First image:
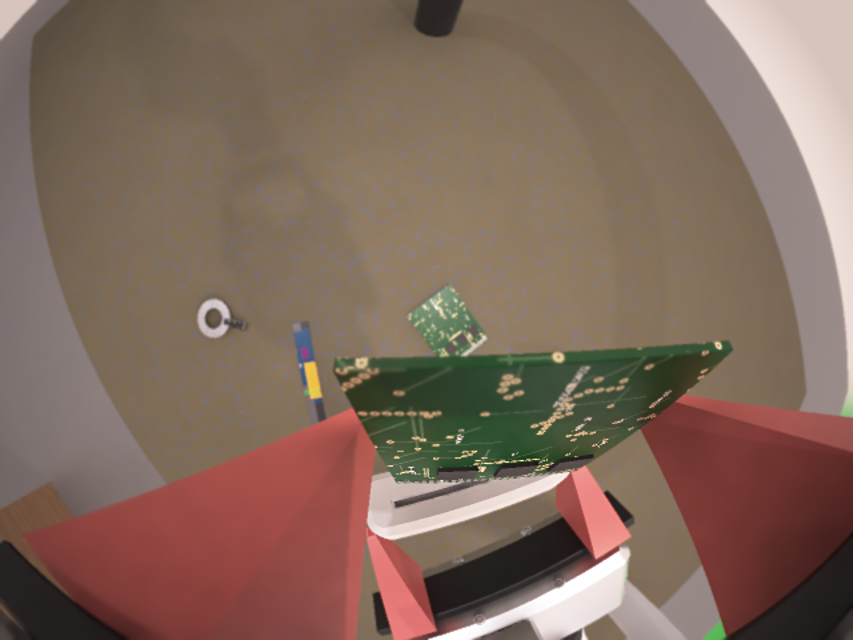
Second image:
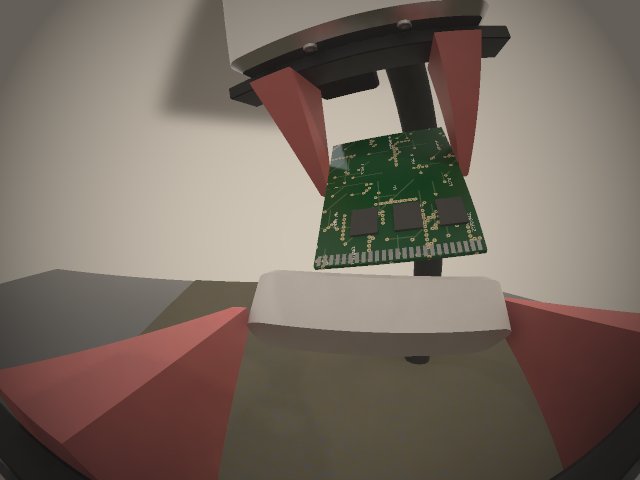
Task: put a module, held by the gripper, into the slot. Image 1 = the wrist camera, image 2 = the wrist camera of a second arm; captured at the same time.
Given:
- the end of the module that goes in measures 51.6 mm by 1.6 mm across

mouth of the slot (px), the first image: (478, 480)
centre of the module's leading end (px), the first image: (489, 477)
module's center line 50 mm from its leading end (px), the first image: (539, 413)
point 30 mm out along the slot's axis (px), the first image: (490, 449)
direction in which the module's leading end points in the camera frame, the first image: [0.02, 0.60, 0.80]
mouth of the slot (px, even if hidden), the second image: (391, 287)
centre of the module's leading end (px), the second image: (398, 261)
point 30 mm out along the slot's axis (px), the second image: (387, 210)
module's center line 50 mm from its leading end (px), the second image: (389, 156)
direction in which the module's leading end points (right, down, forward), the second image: [-0.13, 0.80, -0.58]
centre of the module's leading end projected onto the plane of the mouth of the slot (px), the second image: (400, 284)
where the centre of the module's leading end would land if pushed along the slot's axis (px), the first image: (486, 483)
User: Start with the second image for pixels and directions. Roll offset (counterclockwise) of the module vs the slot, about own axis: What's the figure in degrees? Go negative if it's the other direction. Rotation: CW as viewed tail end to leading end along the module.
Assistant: -15.0
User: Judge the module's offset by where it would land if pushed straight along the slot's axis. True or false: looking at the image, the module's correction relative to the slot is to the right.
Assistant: False
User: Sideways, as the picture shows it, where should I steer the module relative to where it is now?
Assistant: Further left
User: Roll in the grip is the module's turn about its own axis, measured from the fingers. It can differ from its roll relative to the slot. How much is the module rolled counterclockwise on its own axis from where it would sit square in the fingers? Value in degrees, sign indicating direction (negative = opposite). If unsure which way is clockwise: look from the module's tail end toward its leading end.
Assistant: 0.1
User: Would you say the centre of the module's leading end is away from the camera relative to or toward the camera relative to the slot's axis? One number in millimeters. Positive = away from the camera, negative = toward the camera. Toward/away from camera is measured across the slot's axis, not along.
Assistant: -1.3
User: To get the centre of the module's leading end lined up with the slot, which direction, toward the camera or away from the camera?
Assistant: away
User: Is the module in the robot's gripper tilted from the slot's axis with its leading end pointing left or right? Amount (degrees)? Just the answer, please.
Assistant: left, 1.3°
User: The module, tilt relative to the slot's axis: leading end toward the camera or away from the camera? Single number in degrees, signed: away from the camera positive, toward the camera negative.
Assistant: 3.3
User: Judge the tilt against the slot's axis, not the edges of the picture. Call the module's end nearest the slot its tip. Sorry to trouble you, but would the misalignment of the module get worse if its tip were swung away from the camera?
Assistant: Yes
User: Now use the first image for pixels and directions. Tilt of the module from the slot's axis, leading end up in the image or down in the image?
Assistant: up
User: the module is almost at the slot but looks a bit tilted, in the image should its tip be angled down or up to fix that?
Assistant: its tip should be angled down.
